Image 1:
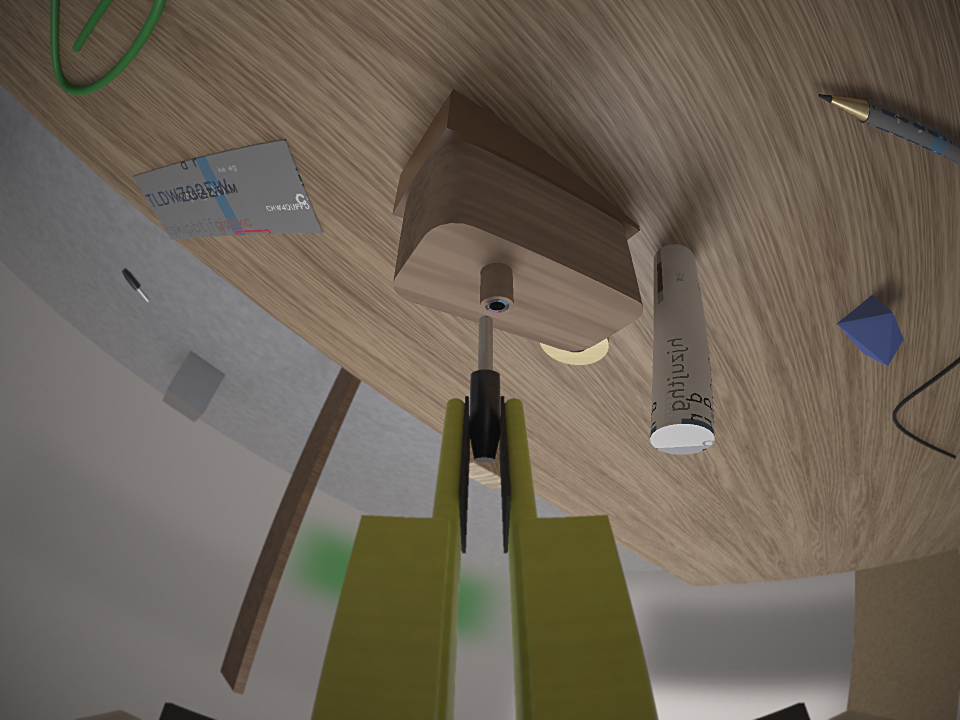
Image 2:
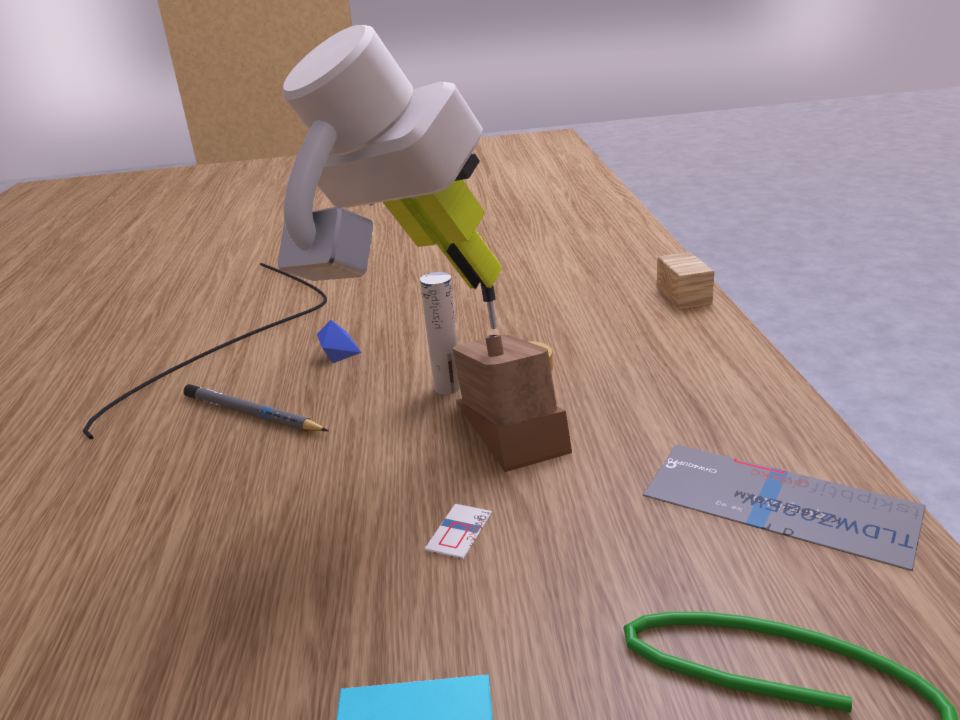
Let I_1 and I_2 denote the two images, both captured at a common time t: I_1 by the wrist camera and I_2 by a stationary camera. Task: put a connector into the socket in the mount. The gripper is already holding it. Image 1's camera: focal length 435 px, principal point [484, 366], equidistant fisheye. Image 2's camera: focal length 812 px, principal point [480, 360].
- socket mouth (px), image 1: [497, 306]
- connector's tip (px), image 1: [485, 318]
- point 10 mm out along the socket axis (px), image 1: [497, 335]
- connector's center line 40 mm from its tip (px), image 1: [484, 456]
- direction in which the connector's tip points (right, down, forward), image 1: [0.01, -0.90, 0.44]
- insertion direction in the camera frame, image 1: [0.00, -0.90, 0.44]
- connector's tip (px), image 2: [494, 328]
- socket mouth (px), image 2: [492, 335]
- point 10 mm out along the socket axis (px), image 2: [490, 320]
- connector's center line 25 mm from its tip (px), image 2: [487, 289]
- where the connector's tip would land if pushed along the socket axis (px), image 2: [495, 336]
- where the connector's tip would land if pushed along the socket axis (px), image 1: [485, 303]
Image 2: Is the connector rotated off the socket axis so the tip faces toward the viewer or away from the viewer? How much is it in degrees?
away, 0.3 deg
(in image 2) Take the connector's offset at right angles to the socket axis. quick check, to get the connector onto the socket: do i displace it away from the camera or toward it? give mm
away from the camera, 3 mm
